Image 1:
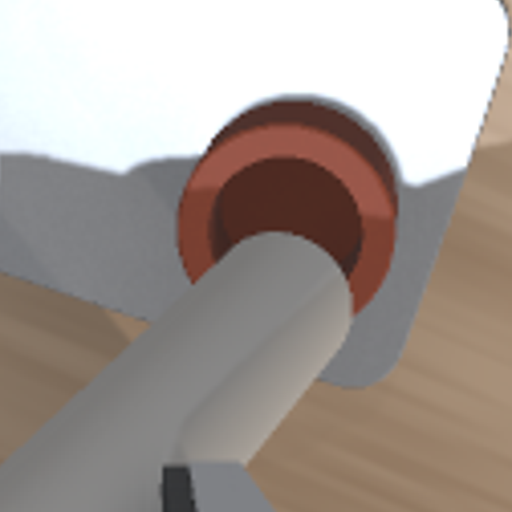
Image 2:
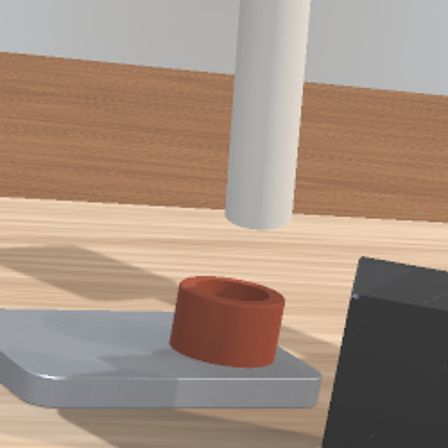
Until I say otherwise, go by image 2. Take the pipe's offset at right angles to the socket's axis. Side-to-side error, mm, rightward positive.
3 mm
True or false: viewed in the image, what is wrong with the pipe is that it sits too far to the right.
True
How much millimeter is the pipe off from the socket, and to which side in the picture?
3 mm to the right
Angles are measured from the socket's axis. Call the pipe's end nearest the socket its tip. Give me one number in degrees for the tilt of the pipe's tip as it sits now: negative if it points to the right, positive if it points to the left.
-5°
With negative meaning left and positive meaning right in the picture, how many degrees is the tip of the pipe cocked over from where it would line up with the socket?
5°
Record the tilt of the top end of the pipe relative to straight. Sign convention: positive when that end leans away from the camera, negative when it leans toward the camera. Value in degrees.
-13°
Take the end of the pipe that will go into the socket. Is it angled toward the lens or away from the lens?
Away from the lens
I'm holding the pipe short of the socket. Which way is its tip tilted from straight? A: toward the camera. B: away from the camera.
B
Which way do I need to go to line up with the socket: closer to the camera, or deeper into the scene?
Deeper into the scene.
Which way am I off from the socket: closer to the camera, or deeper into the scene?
Closer to the camera.
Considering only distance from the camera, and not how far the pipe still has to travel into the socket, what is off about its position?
It is too close to the camera
